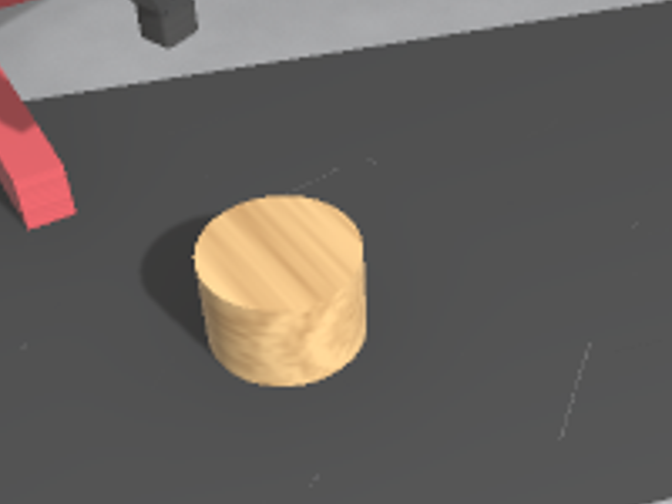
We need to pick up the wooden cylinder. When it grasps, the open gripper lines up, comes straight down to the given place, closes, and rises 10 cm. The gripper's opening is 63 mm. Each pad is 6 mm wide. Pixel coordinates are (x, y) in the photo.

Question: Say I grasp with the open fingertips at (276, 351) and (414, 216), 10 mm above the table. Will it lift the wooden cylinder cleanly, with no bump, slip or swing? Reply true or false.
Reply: false
